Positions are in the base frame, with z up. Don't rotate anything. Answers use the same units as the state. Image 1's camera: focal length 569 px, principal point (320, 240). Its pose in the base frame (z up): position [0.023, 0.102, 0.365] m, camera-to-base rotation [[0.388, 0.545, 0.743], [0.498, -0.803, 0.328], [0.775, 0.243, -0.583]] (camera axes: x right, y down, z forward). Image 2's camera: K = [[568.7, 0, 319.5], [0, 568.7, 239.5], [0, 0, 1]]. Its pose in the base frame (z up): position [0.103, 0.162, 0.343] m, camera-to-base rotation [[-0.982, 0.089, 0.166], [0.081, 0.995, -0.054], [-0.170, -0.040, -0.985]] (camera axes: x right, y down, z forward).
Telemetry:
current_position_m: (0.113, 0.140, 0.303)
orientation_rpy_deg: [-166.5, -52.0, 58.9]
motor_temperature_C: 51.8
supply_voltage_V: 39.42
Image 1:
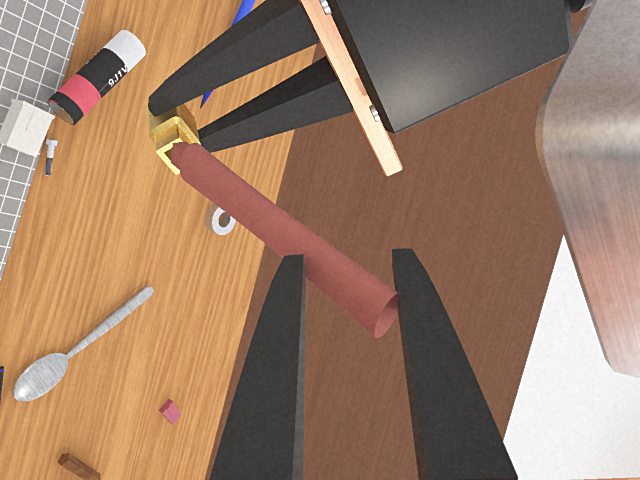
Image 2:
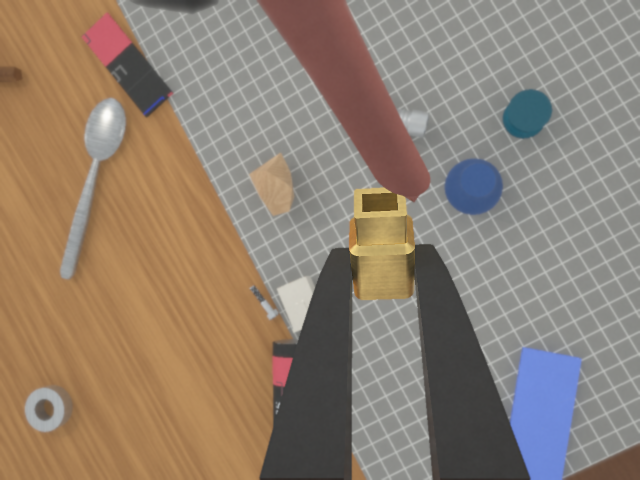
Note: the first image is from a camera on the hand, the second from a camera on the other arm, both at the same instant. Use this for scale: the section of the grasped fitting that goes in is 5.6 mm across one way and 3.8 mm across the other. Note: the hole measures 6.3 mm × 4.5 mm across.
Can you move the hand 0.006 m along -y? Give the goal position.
(0.113, 0.134, 0.303)
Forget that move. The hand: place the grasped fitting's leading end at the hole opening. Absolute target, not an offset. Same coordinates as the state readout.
(0.118, 0.142, 0.297)
